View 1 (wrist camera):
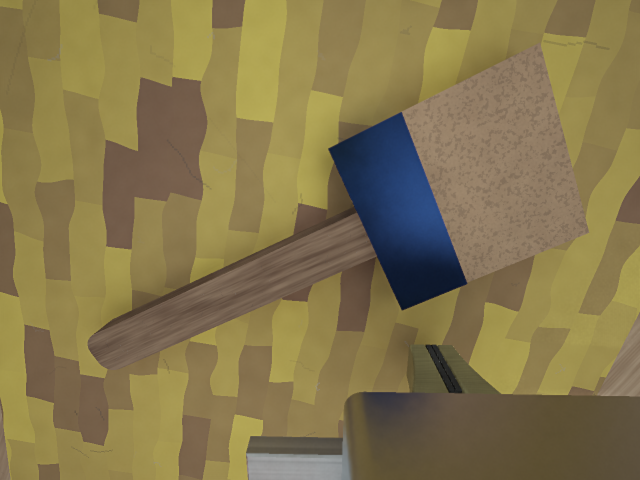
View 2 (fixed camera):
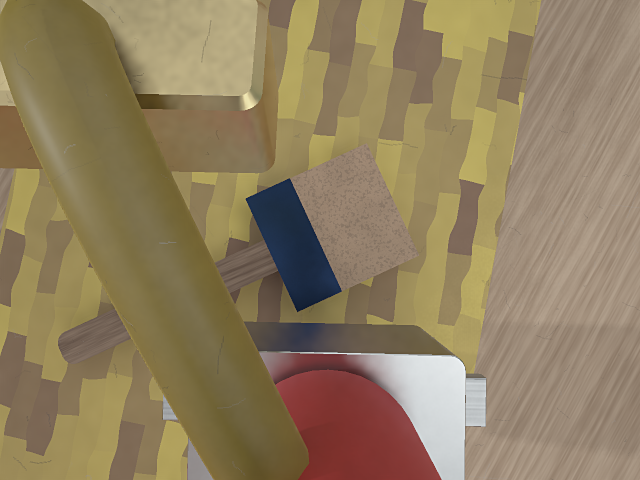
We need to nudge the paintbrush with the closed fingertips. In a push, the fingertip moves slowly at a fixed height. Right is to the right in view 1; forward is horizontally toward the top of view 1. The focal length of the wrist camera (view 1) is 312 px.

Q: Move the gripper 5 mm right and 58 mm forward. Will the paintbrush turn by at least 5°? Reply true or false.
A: true

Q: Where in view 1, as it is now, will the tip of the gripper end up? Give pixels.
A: [458, 224]

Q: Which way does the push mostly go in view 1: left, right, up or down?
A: up

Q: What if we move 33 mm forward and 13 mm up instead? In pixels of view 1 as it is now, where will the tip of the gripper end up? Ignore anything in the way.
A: [449, 303]

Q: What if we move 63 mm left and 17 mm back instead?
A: [279, 392]
